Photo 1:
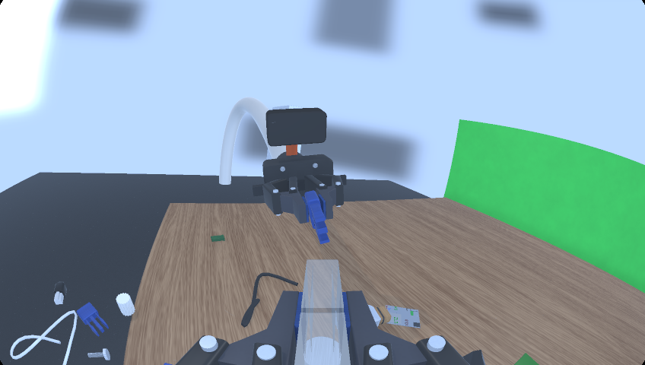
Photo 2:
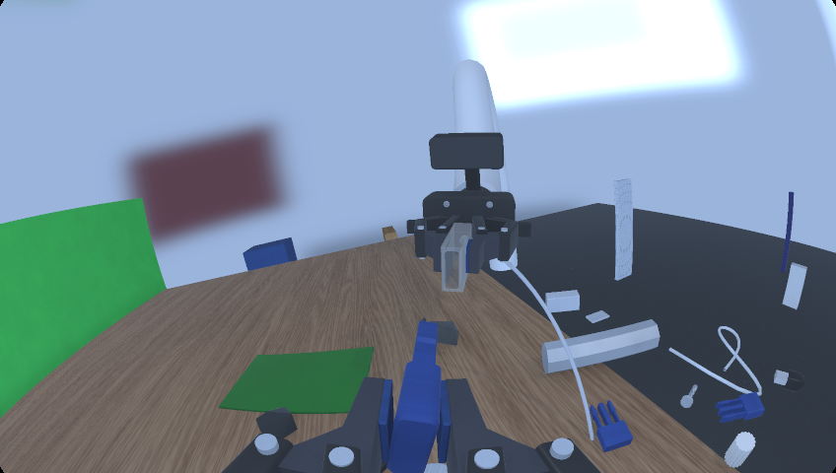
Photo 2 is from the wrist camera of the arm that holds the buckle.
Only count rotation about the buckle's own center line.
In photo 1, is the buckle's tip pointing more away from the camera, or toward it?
toward
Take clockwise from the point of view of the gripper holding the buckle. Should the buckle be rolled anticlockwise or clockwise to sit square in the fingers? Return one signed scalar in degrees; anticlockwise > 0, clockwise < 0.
7.4
